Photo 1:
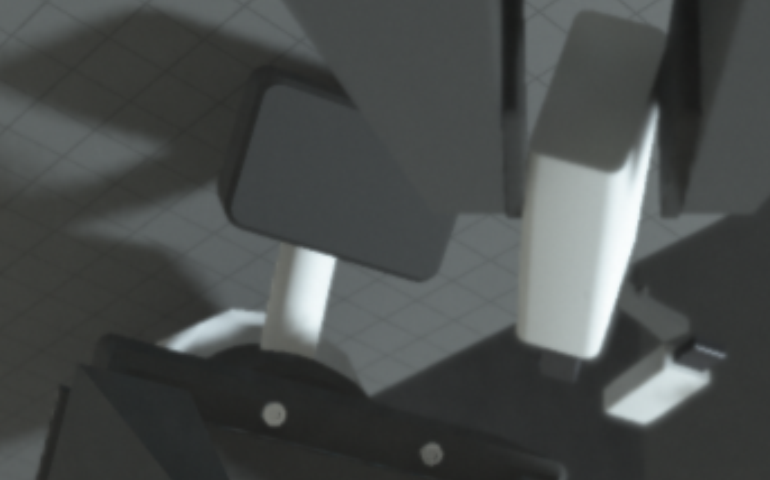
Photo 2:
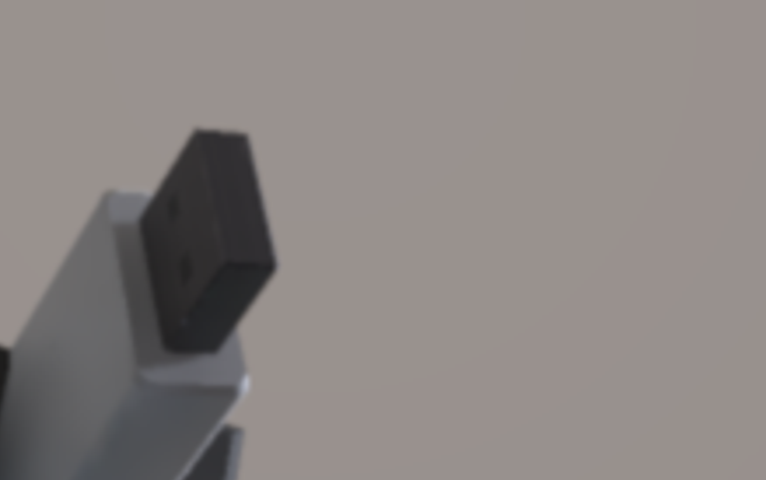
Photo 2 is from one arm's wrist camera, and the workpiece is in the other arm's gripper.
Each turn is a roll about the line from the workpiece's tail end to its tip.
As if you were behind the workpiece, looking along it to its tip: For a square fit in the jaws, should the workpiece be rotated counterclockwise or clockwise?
counterclockwise
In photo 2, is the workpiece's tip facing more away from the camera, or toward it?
toward
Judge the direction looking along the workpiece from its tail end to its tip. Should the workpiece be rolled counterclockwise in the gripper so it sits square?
yes
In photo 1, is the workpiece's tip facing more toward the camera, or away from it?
away
